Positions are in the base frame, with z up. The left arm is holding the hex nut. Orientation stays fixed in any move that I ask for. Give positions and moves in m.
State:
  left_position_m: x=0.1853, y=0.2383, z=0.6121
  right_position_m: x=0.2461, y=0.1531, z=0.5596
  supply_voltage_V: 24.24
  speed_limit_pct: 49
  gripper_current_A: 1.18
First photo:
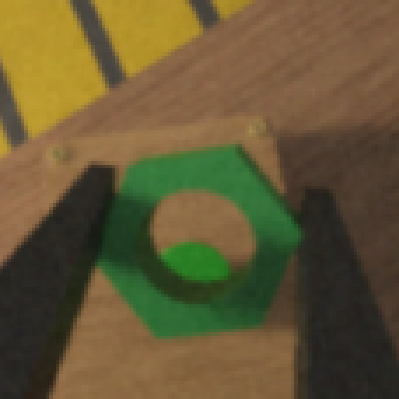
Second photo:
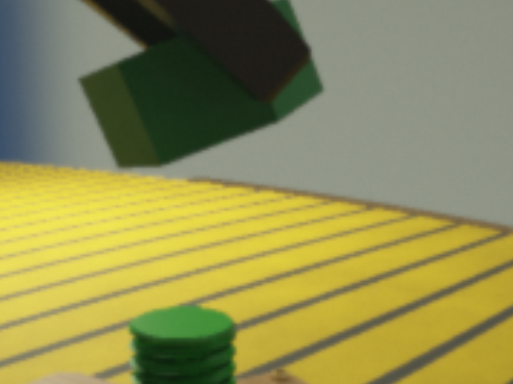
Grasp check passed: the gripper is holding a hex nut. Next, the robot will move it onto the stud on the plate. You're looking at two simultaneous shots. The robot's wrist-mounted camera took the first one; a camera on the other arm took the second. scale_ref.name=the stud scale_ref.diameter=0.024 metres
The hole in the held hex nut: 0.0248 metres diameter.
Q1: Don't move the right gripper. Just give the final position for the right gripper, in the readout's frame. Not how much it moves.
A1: x=0.2461, y=0.1531, z=0.5596
